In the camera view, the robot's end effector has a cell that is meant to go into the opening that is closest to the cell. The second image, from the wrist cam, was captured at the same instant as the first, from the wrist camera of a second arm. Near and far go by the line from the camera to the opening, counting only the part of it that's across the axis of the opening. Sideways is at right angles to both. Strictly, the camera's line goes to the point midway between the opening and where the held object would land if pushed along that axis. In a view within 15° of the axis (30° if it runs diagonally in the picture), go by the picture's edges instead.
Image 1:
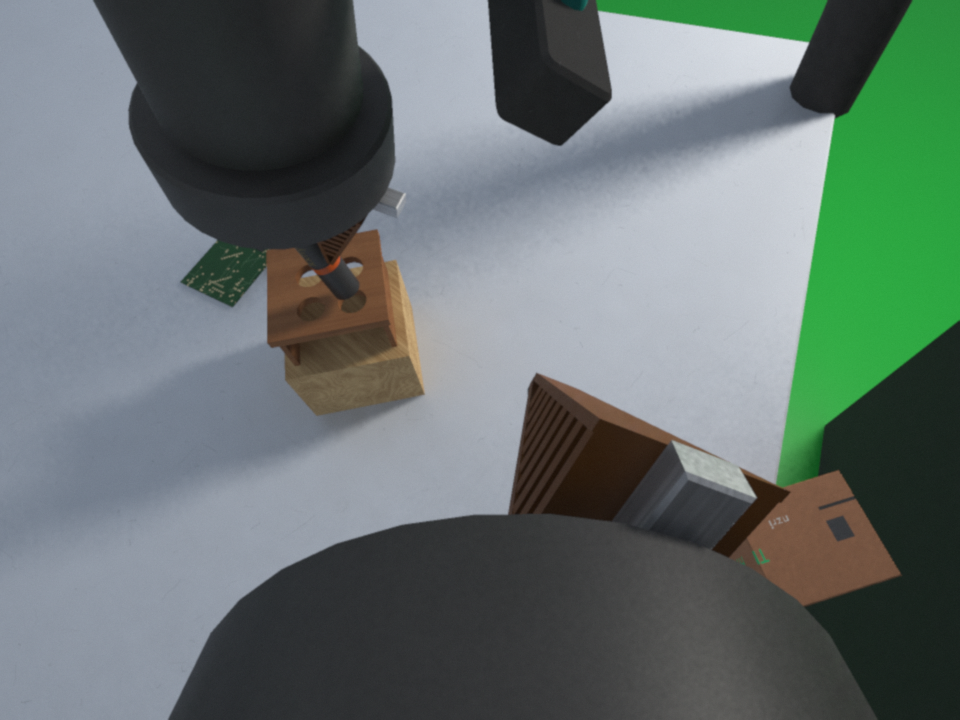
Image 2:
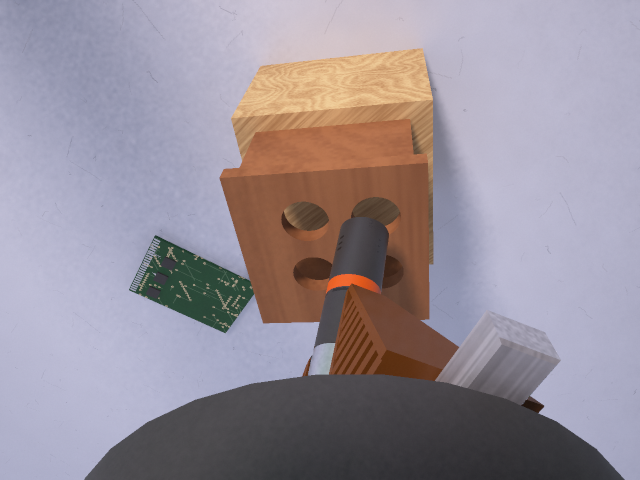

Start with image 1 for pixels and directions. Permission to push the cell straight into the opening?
Not yet. Swing the cell's tail end 9° to the right and 11° toward the viewer, pivoting on its tip. Shift the cell 3.3 mm toward the viewer. Then push it straight in.
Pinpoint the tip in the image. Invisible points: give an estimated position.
(347, 289)
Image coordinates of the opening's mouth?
(352, 300)
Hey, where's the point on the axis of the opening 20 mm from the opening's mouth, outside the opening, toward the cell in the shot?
(340, 278)
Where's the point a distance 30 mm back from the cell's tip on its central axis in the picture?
(315, 249)
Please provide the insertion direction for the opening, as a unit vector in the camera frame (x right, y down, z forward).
[0.08, 0.46, 0.88]
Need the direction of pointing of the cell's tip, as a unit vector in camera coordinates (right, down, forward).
[0.30, 0.52, 0.80]
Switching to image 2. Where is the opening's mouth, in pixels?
(375, 217)
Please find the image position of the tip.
(364, 232)
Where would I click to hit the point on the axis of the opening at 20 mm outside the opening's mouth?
(375, 261)
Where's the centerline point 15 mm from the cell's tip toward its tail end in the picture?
(357, 274)
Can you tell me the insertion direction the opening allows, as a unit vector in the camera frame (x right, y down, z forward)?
[0.10, -0.61, 0.78]
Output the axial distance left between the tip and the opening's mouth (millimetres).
6.1 mm
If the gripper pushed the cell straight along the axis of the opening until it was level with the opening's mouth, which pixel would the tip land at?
(365, 220)
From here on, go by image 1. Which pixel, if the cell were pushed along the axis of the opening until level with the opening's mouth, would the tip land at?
(350, 296)
